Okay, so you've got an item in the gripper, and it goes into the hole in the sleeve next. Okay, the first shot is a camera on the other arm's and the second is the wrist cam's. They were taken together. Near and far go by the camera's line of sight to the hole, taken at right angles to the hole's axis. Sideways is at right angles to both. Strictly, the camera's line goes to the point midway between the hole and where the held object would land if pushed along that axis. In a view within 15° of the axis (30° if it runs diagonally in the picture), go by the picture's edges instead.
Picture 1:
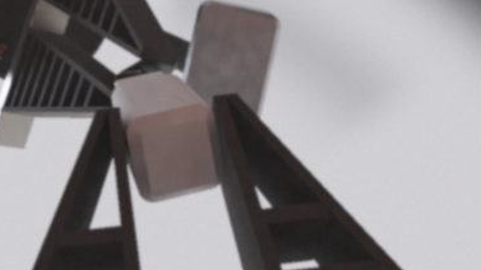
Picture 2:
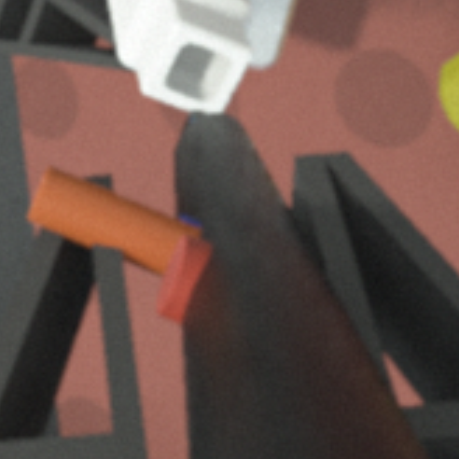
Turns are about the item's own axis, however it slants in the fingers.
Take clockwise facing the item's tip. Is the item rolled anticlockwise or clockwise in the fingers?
Anticlockwise

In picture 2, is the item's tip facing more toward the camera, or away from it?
Away

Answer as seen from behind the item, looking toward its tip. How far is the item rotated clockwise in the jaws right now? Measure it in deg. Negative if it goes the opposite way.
28
